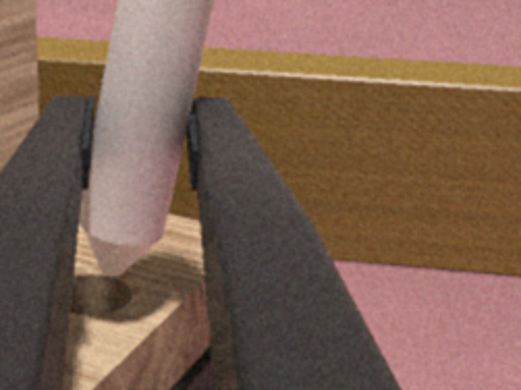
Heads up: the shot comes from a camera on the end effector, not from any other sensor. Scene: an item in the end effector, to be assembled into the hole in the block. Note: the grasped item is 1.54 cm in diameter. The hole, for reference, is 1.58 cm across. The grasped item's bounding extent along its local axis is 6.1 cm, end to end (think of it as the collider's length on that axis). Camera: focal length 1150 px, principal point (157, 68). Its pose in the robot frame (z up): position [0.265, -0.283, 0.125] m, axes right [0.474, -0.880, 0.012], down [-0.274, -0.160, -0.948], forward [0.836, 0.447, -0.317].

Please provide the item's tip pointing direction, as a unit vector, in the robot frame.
[-0.08, 0.16, -0.98]

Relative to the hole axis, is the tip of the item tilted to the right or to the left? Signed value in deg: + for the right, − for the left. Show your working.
Tip at (111, 270)
30 mm back along its center line: (142, 115)
If it were straight, that would be at (111, 112)
The difference has a component of 31.5 px to the right
At about 5.92 px/mm, that's 31.5 / 5.92 = 5.3 mm
Its top leans asin(5.3 / 30) = 10° that way, so its tip points to the left
Answer: -10

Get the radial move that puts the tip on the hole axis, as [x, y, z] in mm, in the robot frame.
[4.8, 7.4, 0.0]

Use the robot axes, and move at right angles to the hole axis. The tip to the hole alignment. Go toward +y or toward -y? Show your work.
Move to the right ≈ -3.9 mm, along [0.52, -0.86, 0.00]
Move further from the camera ≈ 7.9 mm, along [0.86, 0.52, 0.00]
y: -3.9 × -0.86 + 7.9 × 0.52 = 7.5 mm
Answer: +y

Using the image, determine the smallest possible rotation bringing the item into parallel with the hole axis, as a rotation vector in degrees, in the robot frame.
[-9, -5, 0]

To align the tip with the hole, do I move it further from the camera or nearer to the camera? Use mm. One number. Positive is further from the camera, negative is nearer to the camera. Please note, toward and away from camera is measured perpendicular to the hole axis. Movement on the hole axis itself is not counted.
7.9

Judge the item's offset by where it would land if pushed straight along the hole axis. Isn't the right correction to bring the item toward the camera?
No

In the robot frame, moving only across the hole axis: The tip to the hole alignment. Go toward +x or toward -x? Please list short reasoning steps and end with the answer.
Move to the right ≈ -3.9 mm, along [0.52, -0.86, 0.00]
Move further from the camera ≈ 7.9 mm, along [0.86, 0.52, 0.00]
x: -3.9 × 0.52 + 7.9 × 0.86 = 4.8 mm
Answer: +x
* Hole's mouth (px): (90, 289)
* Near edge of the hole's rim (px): (89, 311)
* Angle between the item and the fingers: 90°
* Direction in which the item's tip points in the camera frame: [-0.19, 0.93, 0.31]
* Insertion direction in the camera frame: [-0.01, 0.95, 0.32]
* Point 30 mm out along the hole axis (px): (88, 139)
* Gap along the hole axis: 8.2 mm
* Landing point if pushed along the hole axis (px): (111, 311)
